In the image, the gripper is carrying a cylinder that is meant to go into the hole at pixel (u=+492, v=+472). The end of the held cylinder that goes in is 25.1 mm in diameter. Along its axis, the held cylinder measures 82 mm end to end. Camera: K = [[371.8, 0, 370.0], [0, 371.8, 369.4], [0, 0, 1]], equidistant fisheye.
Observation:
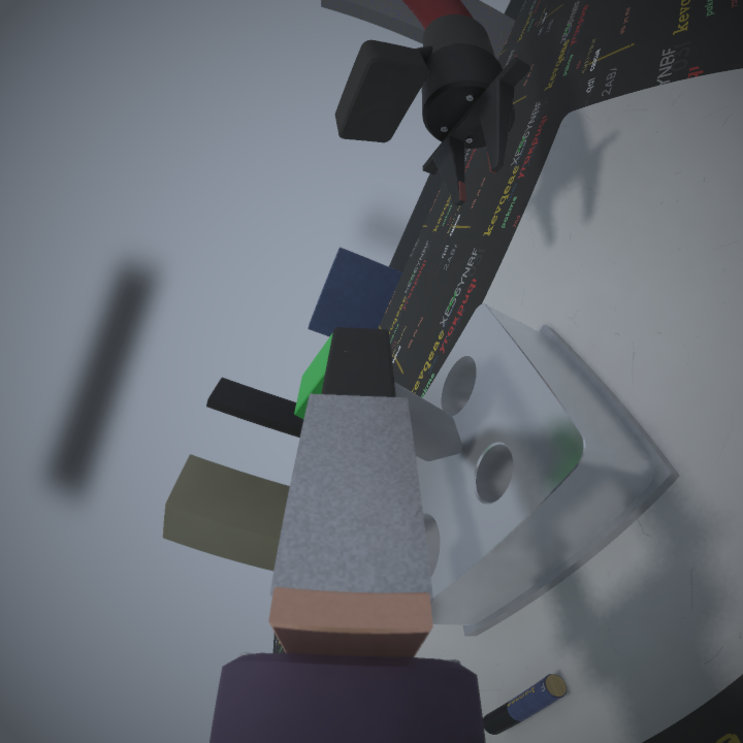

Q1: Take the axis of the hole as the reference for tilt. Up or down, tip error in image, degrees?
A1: Down 9°

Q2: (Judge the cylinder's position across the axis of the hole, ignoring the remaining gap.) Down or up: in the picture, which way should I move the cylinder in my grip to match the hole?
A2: down

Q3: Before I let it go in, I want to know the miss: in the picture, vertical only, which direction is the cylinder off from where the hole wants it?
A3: Up

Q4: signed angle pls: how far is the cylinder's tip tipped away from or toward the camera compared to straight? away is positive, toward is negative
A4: +7°

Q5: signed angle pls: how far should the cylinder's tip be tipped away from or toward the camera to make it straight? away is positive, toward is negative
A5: -7°

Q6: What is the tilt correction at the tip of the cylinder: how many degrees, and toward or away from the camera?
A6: 7° toward the camera

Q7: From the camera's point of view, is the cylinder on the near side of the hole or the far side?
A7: The far side.

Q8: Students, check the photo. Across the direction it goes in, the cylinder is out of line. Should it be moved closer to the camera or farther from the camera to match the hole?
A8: Closer

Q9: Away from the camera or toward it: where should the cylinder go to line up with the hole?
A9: Toward it
